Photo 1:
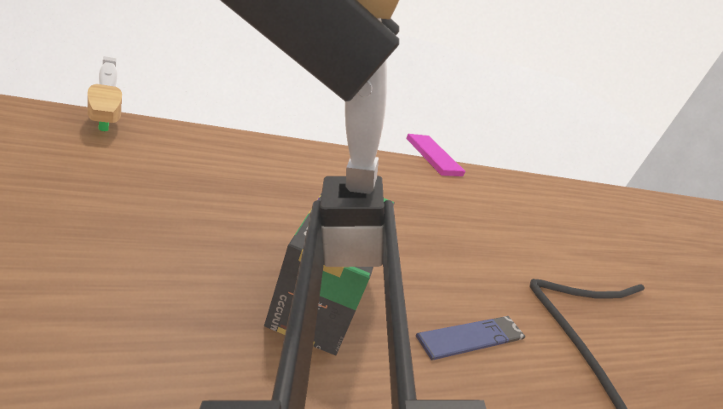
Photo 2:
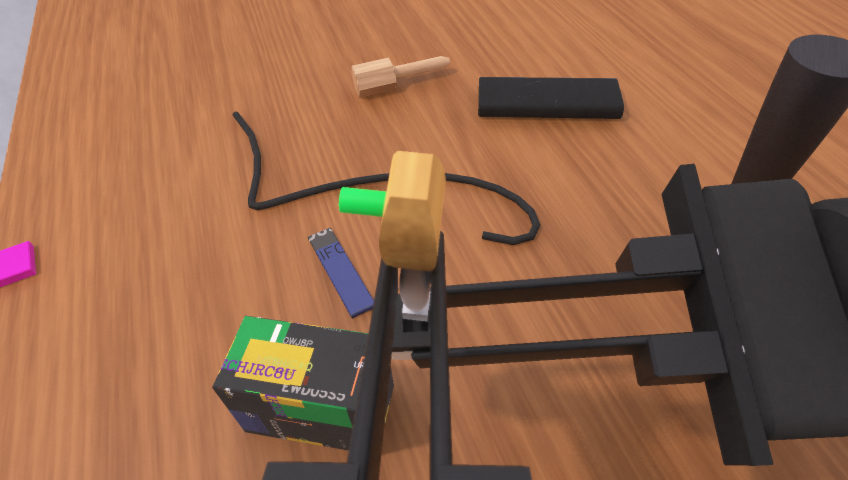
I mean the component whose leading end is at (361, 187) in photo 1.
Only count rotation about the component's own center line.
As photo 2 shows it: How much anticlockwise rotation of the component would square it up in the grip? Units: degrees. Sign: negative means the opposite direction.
6
